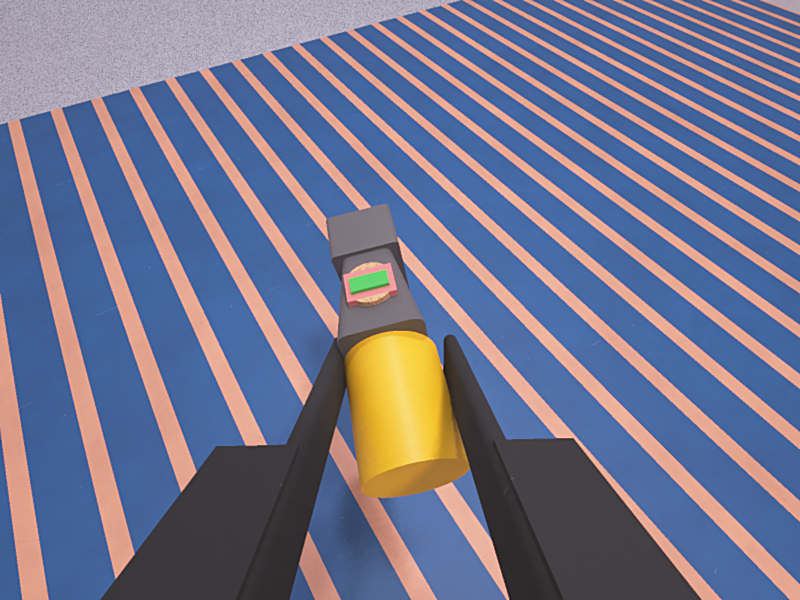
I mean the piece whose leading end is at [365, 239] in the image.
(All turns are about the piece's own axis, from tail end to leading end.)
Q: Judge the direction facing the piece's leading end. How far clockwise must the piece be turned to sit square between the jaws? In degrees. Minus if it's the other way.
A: -9
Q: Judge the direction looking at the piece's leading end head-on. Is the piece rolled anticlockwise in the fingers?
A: No
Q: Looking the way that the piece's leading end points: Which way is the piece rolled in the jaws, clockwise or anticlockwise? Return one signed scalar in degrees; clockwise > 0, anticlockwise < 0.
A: -9
